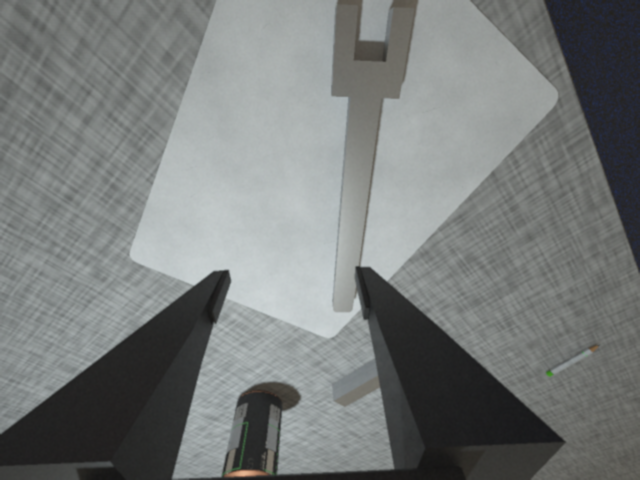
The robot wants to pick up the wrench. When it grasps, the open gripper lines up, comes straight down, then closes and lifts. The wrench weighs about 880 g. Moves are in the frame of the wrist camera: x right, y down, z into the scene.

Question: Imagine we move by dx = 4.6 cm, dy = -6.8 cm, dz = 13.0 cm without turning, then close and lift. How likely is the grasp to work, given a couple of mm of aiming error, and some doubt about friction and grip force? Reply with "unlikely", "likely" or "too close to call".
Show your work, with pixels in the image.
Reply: Open fingertips: (322, 186) and (385, 185)
Their height above the table: 0.4 cm
Way in: clear.
The fingers overlap it by 1.0 cm from their tips.
Width at the pads: 2.3 cm
Once gripped, the pads press on it head-on.
Weight: about 880 g
Center of mass: (354, 186), 0.2 cm horizontally from the middle of where it's gripped
The pads can hold that.
Answer: likely

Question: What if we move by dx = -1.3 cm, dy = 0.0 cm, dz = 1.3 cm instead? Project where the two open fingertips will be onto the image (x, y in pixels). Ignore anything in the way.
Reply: (213, 272) and (326, 269)

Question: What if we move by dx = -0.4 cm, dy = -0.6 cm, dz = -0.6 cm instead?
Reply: (217, 263) and (347, 260)

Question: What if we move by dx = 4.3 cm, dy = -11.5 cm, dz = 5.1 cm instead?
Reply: (318, 93) and (409, 93)

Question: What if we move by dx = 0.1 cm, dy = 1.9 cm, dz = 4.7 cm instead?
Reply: (254, 295) and (347, 292)

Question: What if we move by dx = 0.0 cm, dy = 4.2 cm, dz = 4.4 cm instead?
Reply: (252, 331) and (346, 328)

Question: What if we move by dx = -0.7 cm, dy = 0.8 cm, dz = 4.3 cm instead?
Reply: (241, 279) and (336, 277)

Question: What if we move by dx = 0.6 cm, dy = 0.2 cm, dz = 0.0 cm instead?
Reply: (242, 279) and (366, 276)

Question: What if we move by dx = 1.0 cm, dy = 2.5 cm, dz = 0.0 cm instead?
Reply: (250, 325) and (374, 321)
